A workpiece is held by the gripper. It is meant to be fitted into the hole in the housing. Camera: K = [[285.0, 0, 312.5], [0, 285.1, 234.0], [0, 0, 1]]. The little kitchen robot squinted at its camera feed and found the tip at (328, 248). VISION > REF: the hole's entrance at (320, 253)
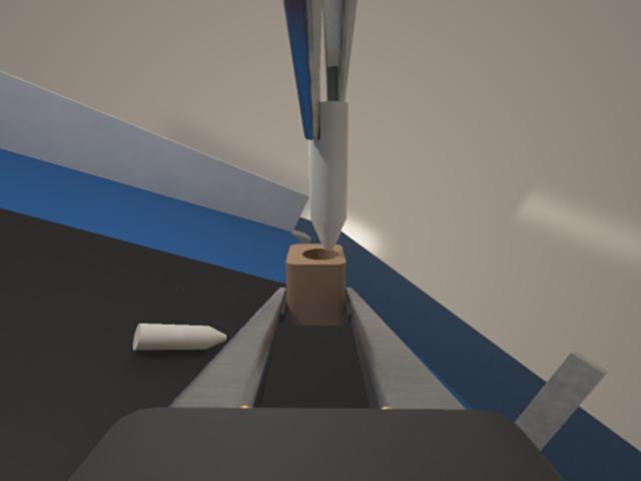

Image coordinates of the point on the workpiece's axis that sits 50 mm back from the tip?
(328, 164)
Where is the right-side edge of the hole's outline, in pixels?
(338, 254)
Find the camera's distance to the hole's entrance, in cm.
17.8 cm
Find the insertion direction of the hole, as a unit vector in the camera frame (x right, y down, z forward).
[0.00, 0.97, 0.26]
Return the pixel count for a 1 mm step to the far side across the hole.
0.5
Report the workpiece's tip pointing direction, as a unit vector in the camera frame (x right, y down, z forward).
[0.02, 0.96, 0.29]
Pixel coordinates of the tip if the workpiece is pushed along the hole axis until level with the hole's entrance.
(328, 255)
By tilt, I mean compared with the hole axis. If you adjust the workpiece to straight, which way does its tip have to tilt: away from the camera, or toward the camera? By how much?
Toward the camera, 2 degrees
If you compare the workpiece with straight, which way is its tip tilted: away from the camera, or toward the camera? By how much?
Away from the camera, 2 degrees
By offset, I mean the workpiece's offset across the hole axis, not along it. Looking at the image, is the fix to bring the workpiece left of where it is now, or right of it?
The fix is to bring it left.
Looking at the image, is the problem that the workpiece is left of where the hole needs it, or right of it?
It's right of it.
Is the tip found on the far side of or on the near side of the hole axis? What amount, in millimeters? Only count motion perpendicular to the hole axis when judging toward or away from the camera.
near side, 2.4 mm
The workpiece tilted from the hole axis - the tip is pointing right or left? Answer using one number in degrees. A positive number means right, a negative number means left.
1
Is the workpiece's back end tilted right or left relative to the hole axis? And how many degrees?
left, 1°
